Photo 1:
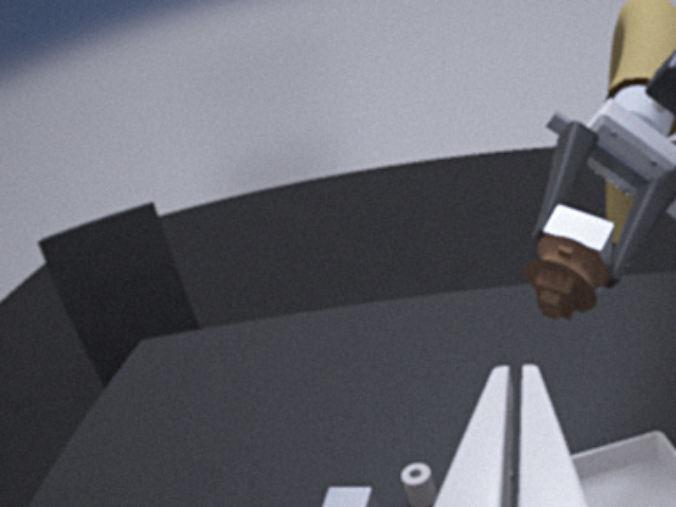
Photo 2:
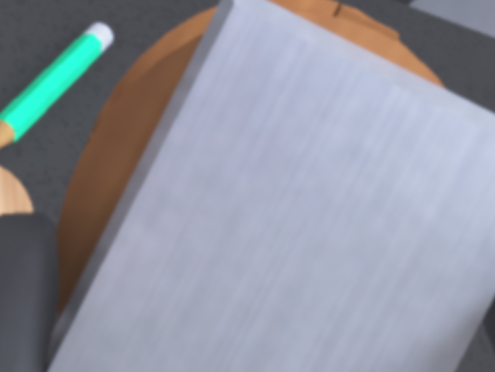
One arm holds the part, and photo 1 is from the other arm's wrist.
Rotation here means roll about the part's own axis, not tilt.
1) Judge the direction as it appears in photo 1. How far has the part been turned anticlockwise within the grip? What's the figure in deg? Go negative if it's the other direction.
28

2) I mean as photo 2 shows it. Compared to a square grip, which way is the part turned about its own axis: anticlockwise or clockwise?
Clockwise

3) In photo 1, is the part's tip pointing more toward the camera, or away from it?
Toward

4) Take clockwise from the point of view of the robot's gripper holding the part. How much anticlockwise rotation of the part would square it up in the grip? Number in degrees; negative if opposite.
28
